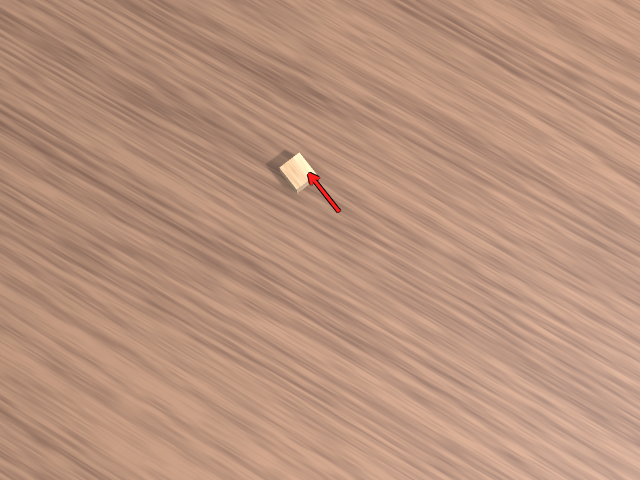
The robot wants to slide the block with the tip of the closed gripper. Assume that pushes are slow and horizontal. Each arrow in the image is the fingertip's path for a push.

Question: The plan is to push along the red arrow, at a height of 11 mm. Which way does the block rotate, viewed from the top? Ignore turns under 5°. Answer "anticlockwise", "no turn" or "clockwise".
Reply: anticlockwise

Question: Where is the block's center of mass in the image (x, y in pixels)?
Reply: (298, 173)
